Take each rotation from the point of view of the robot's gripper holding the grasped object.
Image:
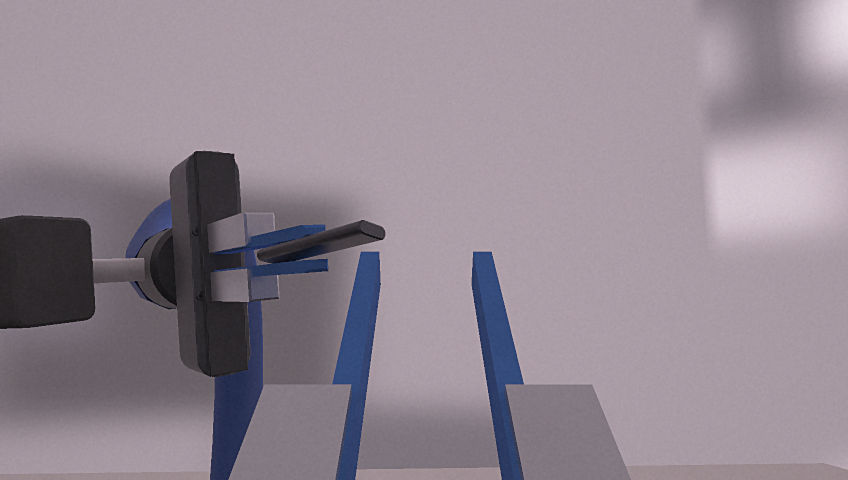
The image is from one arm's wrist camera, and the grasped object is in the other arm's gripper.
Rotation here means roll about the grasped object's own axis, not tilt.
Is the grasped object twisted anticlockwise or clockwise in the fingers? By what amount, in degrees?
Anticlockwise, 16°
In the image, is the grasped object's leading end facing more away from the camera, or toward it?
Toward
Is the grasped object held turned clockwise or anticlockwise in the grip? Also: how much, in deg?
Anticlockwise, 16°
